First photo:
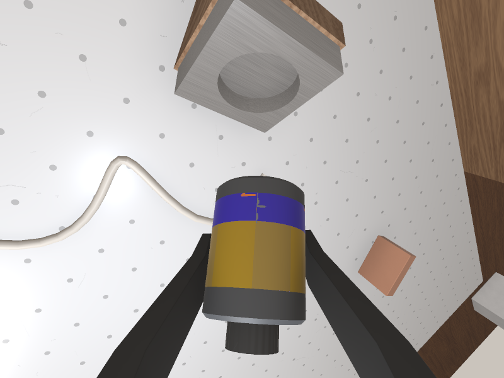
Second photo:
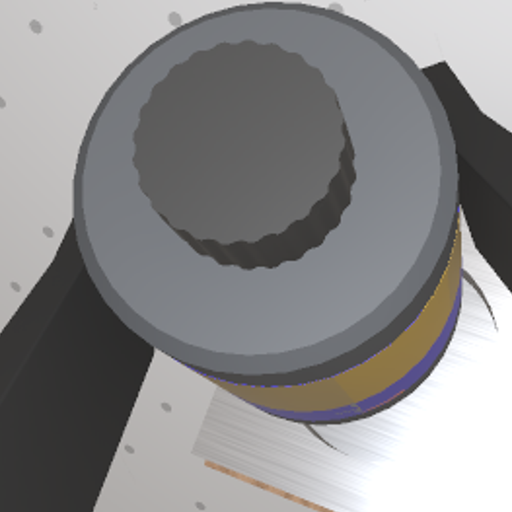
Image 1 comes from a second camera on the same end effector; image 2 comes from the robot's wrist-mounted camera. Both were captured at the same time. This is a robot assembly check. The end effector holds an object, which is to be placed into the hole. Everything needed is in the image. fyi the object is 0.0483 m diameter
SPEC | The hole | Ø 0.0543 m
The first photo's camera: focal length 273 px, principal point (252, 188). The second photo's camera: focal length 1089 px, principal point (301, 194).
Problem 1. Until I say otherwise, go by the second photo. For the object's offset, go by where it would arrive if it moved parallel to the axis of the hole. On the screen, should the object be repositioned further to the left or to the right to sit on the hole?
It should be repositioned further to the right.

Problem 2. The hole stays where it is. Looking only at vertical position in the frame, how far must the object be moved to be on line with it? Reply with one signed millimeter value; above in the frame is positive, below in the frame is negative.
+1.1 mm

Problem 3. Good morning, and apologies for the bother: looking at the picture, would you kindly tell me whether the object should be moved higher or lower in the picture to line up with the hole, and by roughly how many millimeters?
Higher, by 1.1 mm

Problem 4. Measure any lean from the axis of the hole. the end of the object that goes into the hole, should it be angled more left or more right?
right
